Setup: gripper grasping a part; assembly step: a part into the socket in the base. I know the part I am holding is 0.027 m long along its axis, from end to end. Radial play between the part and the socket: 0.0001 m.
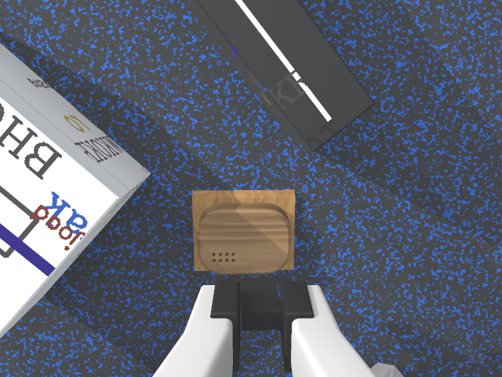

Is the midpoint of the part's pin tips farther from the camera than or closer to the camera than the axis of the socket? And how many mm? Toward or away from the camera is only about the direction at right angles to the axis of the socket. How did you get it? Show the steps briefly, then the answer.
Tip at [254, 277], socket at [223, 257]
Gap along the axis ≈ 33.2 mm
Pushed straight in, it lands at [251, 240]
Its miss has a component of 17.0 px closer to the camera
Scale that way ≈ 2.4 px/mm
Offset = 17.0 / 2.4 = 7.1 mm
Final answer: 7.1 mm closer
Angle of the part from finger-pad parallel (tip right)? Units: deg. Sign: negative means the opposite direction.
-4
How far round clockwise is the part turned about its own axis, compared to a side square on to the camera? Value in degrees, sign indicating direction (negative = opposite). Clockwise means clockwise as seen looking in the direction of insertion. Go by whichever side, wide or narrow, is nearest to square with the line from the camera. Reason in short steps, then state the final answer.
Across its tip, its midline runs from [241, 278] to [267, 277]
Square to the camera, that would run from [241, 280] to [266, 275]
So it's rolled about 10° clockwise
Final answer: 10
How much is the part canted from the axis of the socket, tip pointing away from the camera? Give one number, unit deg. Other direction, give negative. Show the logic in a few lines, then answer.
Tip at [254, 277]
20 mm back along its center line: [260, 307]
If it were straight, that would be at [256, 307]
The difference has a component of 0.2 px farther from the camera
At about 3.13 px/mm, that's 0.2 / 3.13 = 0.1 mm
Its tail end leans asin(0.1 / 20) = 0° that way
Final answer: 0
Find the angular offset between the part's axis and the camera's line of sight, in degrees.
26
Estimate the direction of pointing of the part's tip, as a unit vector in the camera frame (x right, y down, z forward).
[-0.08, -0.27, 0.96]
